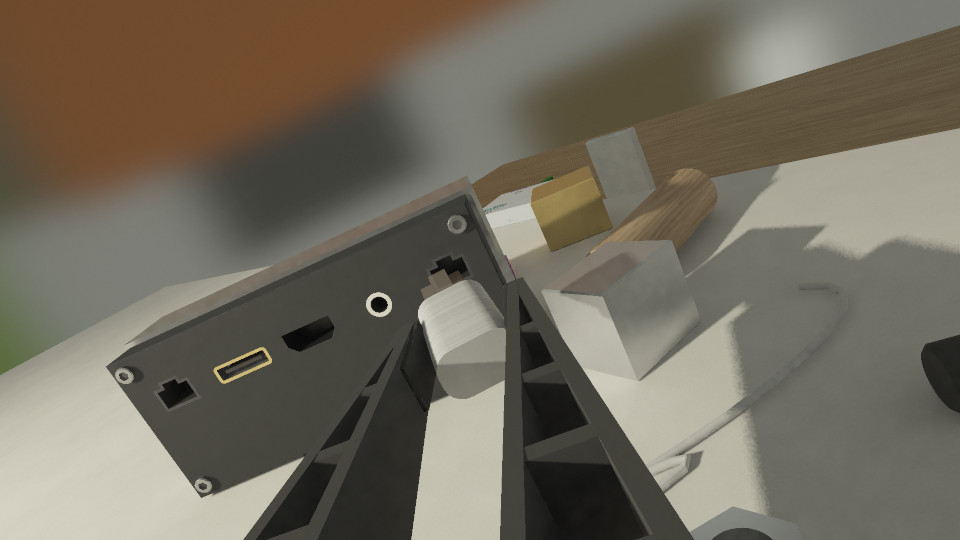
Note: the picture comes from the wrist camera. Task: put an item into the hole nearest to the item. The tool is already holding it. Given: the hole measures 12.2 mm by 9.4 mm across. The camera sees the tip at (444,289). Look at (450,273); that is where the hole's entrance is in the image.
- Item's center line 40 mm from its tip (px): (473,348)
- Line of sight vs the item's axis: 20.3 degrees
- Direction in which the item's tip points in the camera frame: [-0.21, -0.28, 0.94]
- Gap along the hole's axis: 39.4 mm
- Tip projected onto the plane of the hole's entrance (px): (448,251)
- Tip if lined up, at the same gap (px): (446,315)
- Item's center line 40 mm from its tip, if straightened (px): (438,352)
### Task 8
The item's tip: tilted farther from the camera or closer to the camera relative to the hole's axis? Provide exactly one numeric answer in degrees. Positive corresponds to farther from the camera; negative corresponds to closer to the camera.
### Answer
1.6
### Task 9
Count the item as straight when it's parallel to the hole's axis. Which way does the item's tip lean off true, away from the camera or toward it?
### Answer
Away
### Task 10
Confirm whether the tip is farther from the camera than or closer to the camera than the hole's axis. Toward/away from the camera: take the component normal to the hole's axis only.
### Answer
Closer
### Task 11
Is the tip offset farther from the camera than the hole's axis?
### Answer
No
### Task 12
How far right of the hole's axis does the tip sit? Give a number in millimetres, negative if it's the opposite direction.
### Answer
-1.3
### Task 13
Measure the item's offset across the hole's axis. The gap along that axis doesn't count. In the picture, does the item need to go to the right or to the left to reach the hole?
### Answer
It needs to go to the right.
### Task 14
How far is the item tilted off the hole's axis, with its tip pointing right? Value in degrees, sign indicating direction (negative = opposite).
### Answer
-10.6
